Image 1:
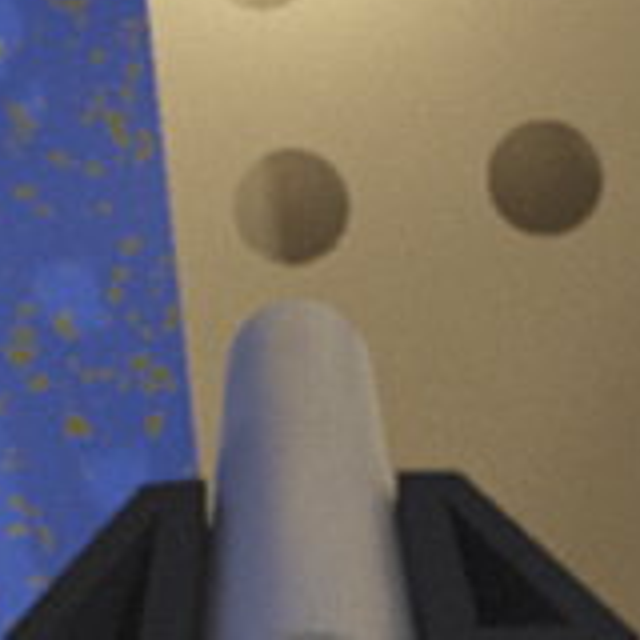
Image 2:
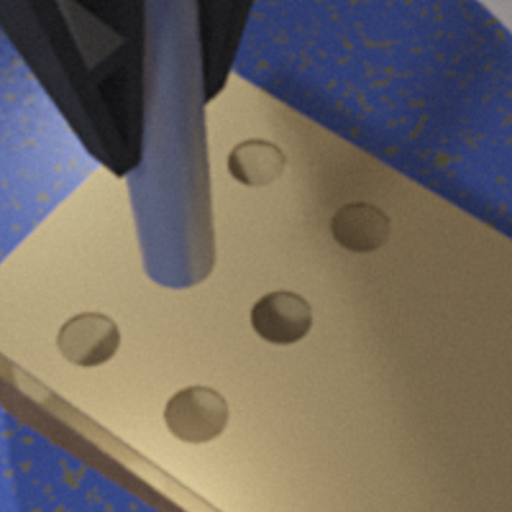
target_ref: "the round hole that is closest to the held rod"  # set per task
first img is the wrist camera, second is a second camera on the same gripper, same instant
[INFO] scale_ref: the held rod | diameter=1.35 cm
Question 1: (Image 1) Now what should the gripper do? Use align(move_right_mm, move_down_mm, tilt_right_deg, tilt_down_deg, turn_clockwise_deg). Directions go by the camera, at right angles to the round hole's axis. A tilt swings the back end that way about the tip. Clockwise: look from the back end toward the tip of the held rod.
align(0.0, -0.2, 0, 1, 0)
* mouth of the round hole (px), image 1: (291, 207)
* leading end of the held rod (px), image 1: (298, 375)
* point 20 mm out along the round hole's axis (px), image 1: (293, 249)
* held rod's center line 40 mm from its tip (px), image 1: (306, 582)
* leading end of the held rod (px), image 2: (178, 256)
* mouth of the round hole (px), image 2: (196, 414)
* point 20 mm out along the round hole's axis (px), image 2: (191, 371)
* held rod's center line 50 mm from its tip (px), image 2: (147, 20)
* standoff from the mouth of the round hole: 61.0 mm
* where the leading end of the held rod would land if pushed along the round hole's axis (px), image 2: (197, 415)
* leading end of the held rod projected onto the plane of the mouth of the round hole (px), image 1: (291, 209)
